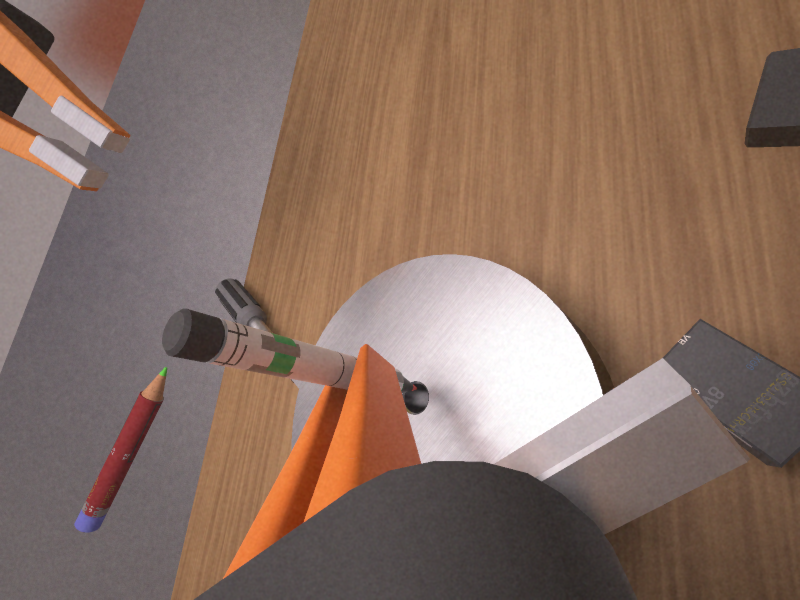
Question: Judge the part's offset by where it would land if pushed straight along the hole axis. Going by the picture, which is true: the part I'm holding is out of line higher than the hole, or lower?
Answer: higher
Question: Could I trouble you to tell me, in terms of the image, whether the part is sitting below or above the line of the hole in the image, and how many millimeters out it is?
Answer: Above, 3 mm
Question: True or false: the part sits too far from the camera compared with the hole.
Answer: False
